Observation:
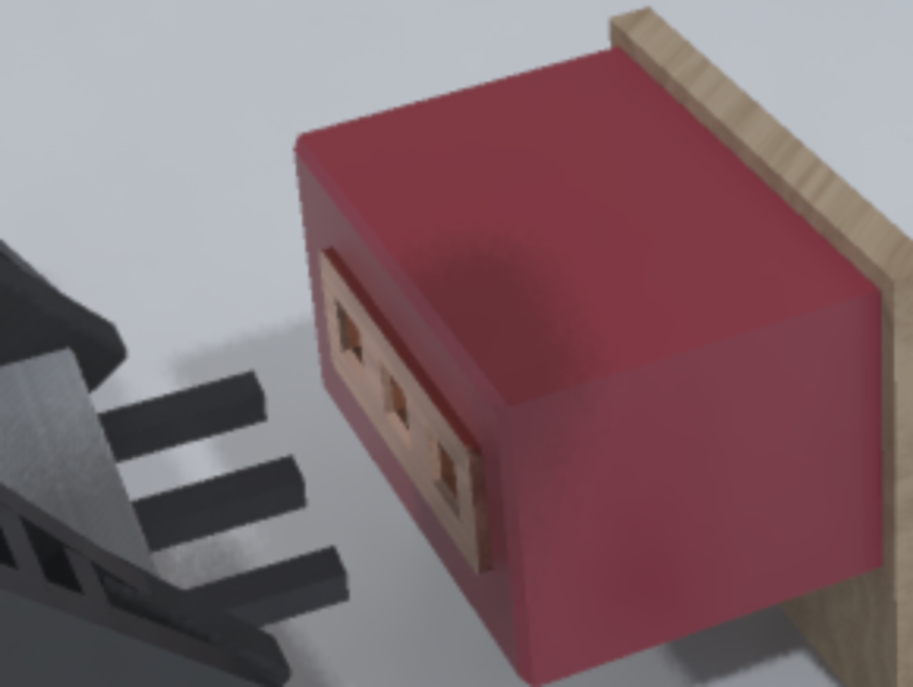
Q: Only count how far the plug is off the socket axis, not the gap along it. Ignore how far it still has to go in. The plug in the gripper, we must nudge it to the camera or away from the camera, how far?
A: Away from the camera, 1.9 mm.
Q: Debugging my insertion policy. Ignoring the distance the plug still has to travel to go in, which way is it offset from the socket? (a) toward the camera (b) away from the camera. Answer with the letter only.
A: a
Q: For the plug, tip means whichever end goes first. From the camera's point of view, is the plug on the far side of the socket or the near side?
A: The near side
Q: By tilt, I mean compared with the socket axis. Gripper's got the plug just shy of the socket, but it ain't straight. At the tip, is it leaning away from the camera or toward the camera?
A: Toward
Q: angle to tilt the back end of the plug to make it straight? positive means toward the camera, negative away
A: +2°
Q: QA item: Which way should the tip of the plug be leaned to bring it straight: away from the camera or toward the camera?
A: The tip should be leaned 2° away from the camera.
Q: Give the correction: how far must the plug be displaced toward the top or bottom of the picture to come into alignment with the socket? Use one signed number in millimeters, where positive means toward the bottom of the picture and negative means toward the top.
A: -4.1 mm
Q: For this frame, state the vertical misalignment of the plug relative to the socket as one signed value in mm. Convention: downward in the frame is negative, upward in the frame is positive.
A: -4.1 mm
